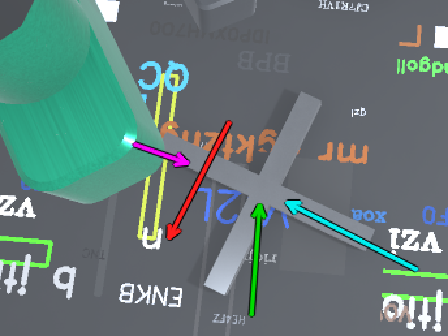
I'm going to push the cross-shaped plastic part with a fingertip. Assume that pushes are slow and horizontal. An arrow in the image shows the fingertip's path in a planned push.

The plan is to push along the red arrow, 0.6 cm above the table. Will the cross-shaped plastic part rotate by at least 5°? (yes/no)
yes
